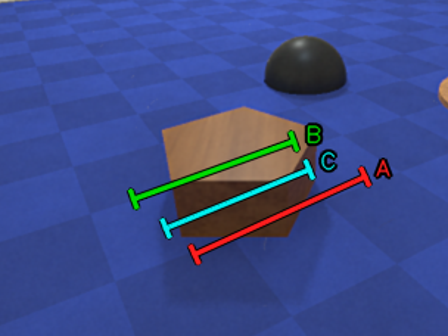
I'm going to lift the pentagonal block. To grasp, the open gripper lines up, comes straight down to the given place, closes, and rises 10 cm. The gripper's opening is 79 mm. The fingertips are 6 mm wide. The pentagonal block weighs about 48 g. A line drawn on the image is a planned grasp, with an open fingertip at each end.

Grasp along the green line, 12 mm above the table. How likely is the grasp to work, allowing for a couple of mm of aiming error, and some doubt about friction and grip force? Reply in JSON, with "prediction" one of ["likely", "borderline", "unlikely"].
{"prediction": "likely"}
